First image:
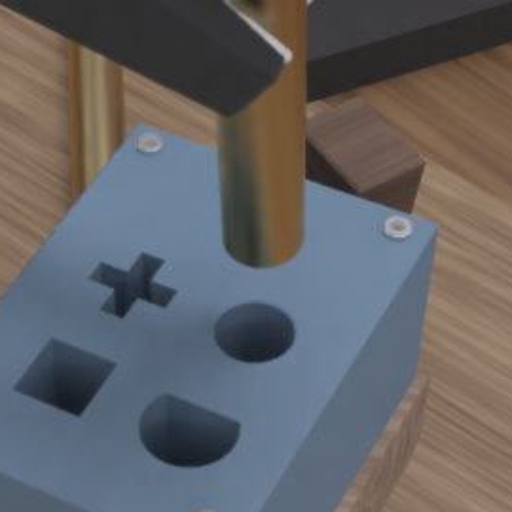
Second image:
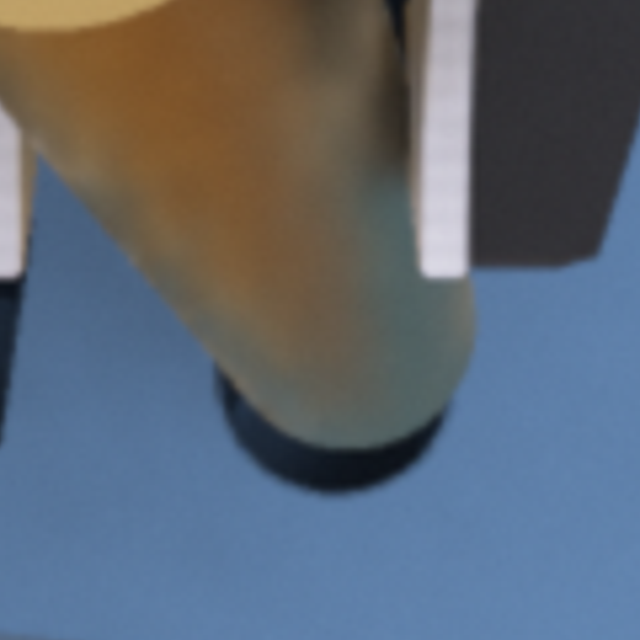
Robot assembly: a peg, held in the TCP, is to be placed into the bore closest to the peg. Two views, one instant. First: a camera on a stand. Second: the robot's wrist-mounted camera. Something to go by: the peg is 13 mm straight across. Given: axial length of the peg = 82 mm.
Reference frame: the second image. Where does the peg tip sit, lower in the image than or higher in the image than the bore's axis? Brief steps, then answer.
Leading end at [350, 324], bore at [335, 375]
Gap along the axis ≈ 22.7 mm
Pushed straight in, it lands at [334, 390]
Its miss has a component of 15.0 px toward the bottom of the picture
Scale that way ≈ 17.05 px/mm
Offset = 15.0 / 17.05 = 0.9 mm
=> lower

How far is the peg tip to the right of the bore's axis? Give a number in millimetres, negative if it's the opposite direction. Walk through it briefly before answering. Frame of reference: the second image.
Leading end at [350, 324], bore at [335, 375]
Gap along the axis ≈ 22.7 mm
Pushed straight in, it lands at [334, 390]
Its miss has a component of 1.1 px to the left
Scale that way ≈ 17.22 px/mm
Offset = 1.1 / 17.22 = 0.1 mm
=> -0.1

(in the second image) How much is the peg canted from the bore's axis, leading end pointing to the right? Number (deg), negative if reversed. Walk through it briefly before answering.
Leading end at [350, 324]
50 mm back along its center line: [219, 84]
If it were straight, that would be at [406, 85]
The difference has a component of 187.1 px to the left
At about 28.17 px/mm, that's 187.1 / 28.17 = 6.6 mm
Its back end leans asin(6.6 / 50) = 8° that way, so its leading end points to the right
=> 8
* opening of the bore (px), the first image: [254, 330]
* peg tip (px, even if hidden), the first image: [263, 238]
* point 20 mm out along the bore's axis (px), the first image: [257, 248]
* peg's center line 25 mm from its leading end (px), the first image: [260, 134]
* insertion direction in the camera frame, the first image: [0.10, 0.61, 0.79]
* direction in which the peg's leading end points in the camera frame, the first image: [0.16, 0.50, 0.85]
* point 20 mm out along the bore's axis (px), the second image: [349, 316]
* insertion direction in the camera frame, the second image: [0.00, 0.21, 0.98]
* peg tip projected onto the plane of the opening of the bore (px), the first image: [259, 332]

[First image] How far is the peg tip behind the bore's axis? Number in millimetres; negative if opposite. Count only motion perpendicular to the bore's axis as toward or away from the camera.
-0.3

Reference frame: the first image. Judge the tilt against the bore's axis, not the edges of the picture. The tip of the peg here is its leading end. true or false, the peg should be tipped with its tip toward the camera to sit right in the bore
true
